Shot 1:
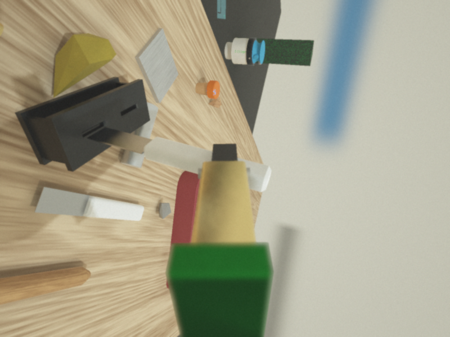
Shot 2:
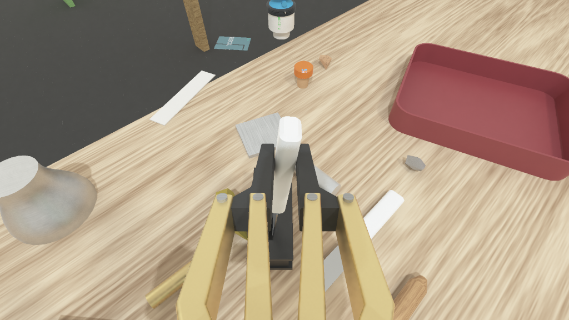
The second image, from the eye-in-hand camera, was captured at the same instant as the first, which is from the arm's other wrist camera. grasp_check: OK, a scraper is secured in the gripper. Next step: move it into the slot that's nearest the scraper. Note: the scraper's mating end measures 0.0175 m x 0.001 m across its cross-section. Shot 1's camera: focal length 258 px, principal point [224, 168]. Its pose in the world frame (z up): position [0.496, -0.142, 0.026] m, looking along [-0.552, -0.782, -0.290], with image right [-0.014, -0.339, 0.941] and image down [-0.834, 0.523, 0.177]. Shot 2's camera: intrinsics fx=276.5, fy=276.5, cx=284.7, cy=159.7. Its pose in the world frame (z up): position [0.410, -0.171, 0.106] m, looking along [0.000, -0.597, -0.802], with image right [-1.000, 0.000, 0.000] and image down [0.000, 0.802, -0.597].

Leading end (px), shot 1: [96, 132]
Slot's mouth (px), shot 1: [94, 129]
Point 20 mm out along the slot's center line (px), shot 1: [118, 133]
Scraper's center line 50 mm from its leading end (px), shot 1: [160, 150]
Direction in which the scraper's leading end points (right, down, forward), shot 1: [-0.94, -0.26, 0.22]
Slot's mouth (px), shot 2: [270, 227]
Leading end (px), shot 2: [273, 227]
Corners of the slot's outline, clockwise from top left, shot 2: [269, 217], [272, 217], [272, 239], [268, 239]
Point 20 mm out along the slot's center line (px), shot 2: [269, 217]
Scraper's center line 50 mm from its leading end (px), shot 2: [278, 198]
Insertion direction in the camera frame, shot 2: [0.00, 0.60, 0.80]
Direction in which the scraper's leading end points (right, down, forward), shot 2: [-0.11, 0.60, 0.79]
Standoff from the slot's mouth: 1.3 mm
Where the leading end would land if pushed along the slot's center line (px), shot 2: [273, 228]
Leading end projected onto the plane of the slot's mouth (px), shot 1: [94, 132]
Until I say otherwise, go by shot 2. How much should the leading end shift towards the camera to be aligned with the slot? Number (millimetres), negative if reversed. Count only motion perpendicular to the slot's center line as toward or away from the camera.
-0.7
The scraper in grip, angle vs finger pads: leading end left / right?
Left
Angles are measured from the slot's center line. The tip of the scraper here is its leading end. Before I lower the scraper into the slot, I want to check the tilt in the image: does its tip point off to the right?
No
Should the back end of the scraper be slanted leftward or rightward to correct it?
It should be slanted leftward.
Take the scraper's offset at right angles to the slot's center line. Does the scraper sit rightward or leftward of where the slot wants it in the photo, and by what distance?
Rightward, 1.8 mm
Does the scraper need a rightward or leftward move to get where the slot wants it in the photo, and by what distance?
Leftward, 1.8 mm
